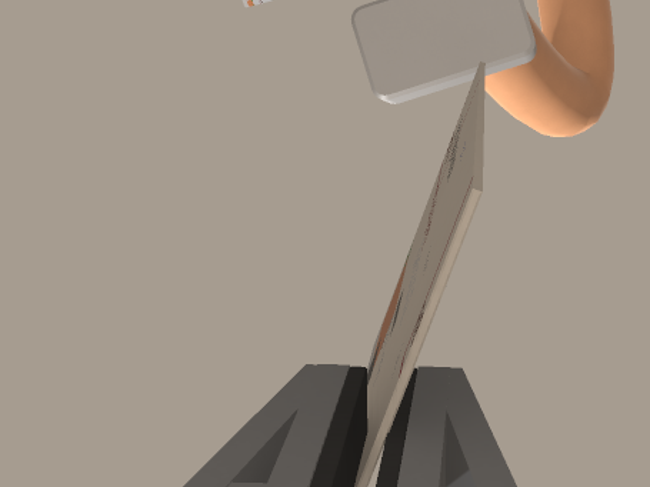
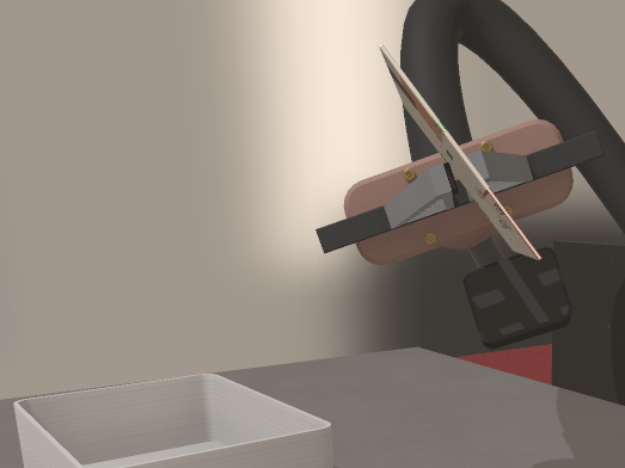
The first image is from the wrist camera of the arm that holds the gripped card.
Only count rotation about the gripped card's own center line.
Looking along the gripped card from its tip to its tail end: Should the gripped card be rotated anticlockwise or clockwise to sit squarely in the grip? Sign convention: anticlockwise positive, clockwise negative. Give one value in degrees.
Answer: -19.6
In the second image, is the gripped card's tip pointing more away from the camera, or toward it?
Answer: Toward
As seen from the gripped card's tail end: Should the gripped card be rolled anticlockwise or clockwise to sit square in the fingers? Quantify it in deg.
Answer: 19.6° anticlockwise
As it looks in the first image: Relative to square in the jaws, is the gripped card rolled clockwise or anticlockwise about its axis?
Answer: Clockwise
